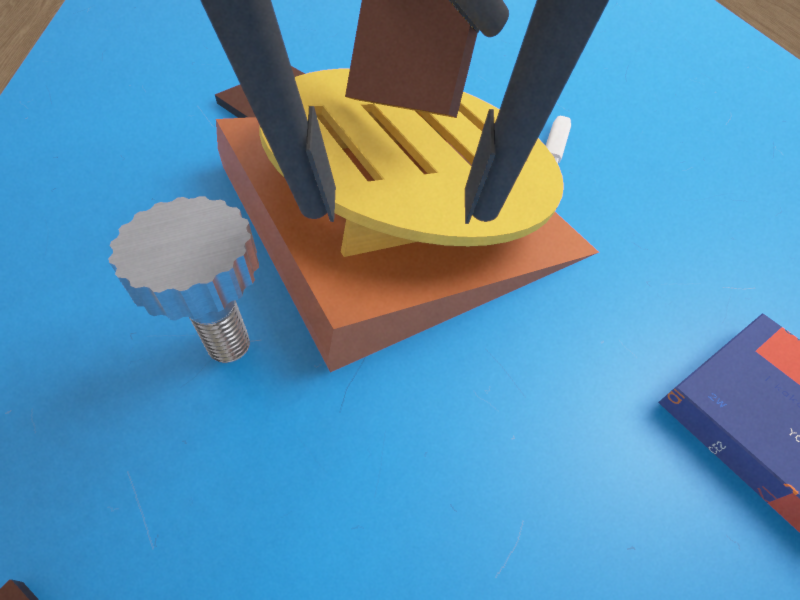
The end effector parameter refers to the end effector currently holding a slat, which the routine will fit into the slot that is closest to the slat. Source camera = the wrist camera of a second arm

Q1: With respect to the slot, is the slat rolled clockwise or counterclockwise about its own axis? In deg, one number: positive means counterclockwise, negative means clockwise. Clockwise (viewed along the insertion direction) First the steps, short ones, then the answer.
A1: Across its leading end, its midline runs from (349, 98) to (452, 116)
Matched to the slot, that would run from (361, 101) to (441, 112)
So it's rolled about 13° counterclockwise
Final answer: 13
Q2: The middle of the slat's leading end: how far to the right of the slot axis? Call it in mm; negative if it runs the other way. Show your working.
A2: Leading end at (396, 106), slot at (396, 135)
Gap along the axis ≈ 13.0 mm
Pushed straight in, it lands at (390, 136)
Its miss has a component of 6.0 px left
Scale that way ≈ 2.34 px/mm
Offset = 6.0 / 2.34 = 2.6 mm
Final answer: -2.6
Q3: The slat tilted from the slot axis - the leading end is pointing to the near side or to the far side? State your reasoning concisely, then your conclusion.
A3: If it were straight, the slat would be seen about 67° from end-on
It's seen about 94° from end-on
Its tail end leans 94 - 67 = 27° to the far side, so its leading end points to the near side
Final answer: Near side
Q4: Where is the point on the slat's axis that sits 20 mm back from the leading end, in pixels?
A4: (407, 53)
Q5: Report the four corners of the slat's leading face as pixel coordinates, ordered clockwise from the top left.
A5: (344, 96), (448, 115), (456, 118), (354, 99)
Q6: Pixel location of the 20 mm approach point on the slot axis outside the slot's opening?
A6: (407, 89)
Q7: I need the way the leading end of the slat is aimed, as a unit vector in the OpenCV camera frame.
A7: [-0.22, 0.92, 0.31]
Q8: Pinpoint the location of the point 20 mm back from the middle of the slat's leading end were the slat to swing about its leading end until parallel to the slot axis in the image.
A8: (408, 55)
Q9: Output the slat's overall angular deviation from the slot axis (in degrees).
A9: 27
